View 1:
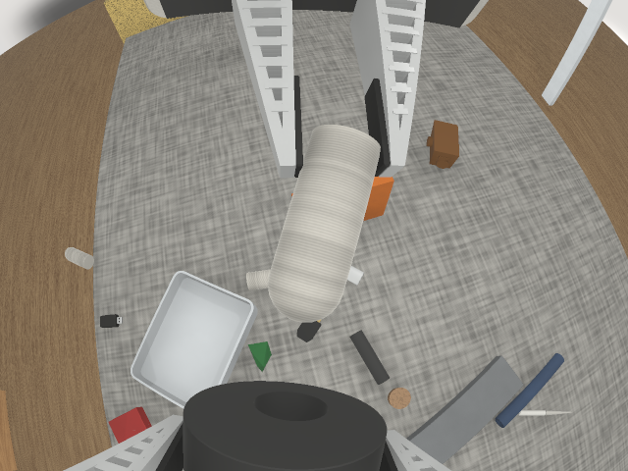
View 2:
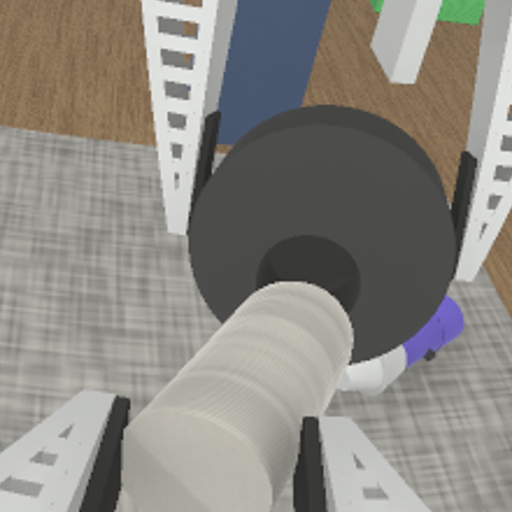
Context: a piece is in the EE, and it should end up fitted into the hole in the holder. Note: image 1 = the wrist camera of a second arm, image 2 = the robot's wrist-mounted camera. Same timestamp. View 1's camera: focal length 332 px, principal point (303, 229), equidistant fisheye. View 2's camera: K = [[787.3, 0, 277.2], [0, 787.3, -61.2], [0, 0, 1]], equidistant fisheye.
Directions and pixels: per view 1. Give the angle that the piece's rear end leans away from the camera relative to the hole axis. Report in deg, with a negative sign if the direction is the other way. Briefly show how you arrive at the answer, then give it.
Tip at (295, 320)
30 mm back along its center line: (328, 207)
If it were straight, that would be at (307, 203)
The difference has a component of 0.0 px away from the camera
At about 0.75 px/mm, that's 0.0 / 0.75 = 0.0 mm
Its rear end leans asin(0.0 / 30) = 0° that way
Answer: 0
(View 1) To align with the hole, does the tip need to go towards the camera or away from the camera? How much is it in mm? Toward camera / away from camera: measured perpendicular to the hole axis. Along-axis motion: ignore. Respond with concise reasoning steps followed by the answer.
View 1: tip at (295, 320), hole at (291, 404)
View 2: tip at (307, 316), hole at (308, 283)
Let g be the gap along the axis, d the offset away from view 1's camera, and s the offset to the right in view 1
s ≈ -1.1 mm
In view 1 it looks 21.6 mm out along the axis: 0.92 g + 0.4 d = 21.6
In view 2 it looks 5.6 mm out along the axis: 0.43 g + 0.9 d = 5.6
Solving: g = 26.2 mm, d = -6.3 mm
Answer: away, 6.3 mm
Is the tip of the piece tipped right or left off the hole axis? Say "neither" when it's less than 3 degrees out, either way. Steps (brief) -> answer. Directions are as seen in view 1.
Tip at (295, 320)
30 mm back along its center line: (328, 207)
If it were straight, that would be at (307, 203)
The difference has a component of 21.1 px right
At about 3.87 px/mm, that's 21.1 / 3.87 = 5.5 mm
Its rear end leans asin(5.5 / 30) = 11° that way, so its tip points left
Answer: left
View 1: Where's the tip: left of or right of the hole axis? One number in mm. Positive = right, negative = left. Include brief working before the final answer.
Tip at (295, 320), hole at (291, 404)
Gap along the axis ≈ 26.2 mm
Pushed straight in, it lands at (286, 413)
Its miss has a component of 4.0 px left
Scale that way ≈ 3.65 px/mm
Offset = 4.0 / 3.65 = 1.1 mm
Answer: -1.1
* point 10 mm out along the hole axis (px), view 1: (294, 373)
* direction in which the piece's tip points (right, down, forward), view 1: [-0.28, 0.95, -0.12]
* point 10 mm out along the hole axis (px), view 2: (303, 304)
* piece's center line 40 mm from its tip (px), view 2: (219, 441)
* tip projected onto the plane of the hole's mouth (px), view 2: (319, 257)
